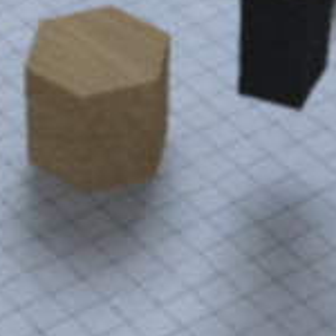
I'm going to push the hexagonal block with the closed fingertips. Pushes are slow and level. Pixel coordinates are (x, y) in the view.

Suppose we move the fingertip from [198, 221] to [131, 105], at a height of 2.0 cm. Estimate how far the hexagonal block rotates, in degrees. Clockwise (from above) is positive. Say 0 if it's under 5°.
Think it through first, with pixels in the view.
In the view, it goes mostly up.
The center of mass is at [98, 98]. Projected to the push's height, it's at [98, 92].
The push's line passes right of the center of mass.
Pushing up, right of the center of mass, turns it counterclockwise.
Answer: -34
